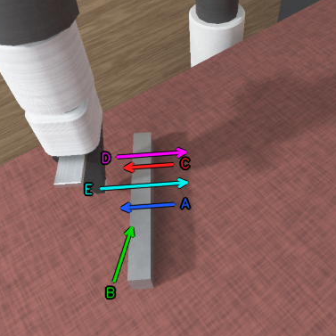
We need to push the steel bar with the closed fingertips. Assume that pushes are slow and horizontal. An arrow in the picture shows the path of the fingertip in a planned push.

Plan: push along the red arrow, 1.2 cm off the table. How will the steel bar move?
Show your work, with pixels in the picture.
The push goes from [172, 164] to [125, 167].
In the picture, it goes mostly left.
The center of mass is at [142, 202].
The push's line passes above the center of mass.
Pushing left, above the center of mass, turns it counterclockwise.
Answer: It slides, and turns counterclockwise by about 25° (seen from above).
